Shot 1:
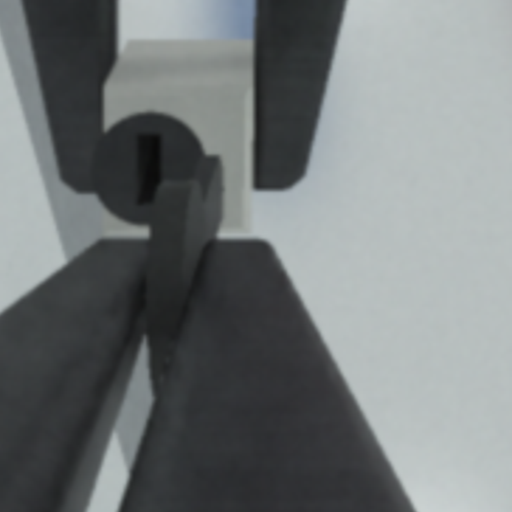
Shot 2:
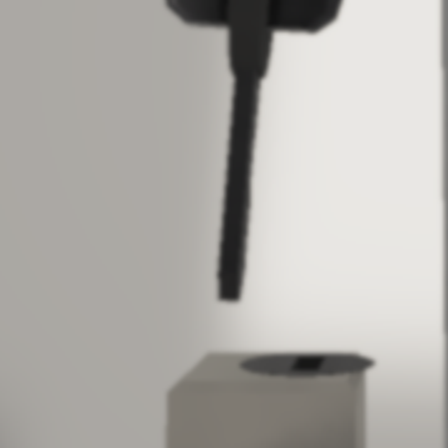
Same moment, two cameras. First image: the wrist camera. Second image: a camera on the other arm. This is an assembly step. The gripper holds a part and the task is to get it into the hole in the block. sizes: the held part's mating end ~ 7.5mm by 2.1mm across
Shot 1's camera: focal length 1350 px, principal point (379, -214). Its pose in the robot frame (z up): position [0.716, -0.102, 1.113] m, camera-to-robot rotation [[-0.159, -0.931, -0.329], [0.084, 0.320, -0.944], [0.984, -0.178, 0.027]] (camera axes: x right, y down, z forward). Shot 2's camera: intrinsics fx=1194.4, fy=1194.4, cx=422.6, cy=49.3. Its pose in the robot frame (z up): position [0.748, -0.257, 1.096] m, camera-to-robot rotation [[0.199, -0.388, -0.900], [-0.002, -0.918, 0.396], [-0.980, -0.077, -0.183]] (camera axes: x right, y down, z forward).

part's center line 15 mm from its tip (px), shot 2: (242, 149)
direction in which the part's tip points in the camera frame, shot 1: [-0.02, -0.02, 1.00]
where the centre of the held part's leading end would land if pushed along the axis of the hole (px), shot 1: (216, 164)
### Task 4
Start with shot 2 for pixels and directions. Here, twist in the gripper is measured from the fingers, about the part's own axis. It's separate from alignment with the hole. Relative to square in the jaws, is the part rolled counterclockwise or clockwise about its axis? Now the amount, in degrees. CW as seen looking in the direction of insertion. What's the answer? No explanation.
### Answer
3° counterclockwise
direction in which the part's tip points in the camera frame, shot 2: [-0.07, 0.99, -0.10]
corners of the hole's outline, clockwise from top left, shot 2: (297, 356), (325, 356), (318, 371), (288, 371)
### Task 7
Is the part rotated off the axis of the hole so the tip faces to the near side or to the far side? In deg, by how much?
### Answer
1° to the near side
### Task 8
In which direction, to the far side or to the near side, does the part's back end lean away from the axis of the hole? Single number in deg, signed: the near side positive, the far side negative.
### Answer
-1
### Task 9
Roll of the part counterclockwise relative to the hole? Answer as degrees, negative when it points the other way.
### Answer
+3
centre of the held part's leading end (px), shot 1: (214, 180)
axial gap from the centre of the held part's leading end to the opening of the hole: 6.2 mm
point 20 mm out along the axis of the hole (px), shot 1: (133, 224)
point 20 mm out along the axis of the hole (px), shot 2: (309, 161)
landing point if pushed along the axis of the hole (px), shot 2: (228, 364)
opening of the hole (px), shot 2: (307, 363)
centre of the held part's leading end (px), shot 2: (229, 300)
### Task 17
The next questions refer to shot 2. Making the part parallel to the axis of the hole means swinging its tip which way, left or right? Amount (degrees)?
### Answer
4° right
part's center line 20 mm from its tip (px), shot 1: (194, 244)
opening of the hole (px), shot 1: (149, 169)
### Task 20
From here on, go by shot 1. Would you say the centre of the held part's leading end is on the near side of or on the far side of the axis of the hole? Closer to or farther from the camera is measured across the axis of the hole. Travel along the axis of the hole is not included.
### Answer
near side
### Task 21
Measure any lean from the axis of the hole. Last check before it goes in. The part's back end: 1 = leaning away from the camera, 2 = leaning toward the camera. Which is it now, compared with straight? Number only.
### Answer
1
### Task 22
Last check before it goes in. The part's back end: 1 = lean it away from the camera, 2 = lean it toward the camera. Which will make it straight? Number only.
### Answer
2
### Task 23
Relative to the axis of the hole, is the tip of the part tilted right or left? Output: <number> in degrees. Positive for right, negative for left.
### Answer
+4
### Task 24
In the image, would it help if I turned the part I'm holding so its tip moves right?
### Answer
No
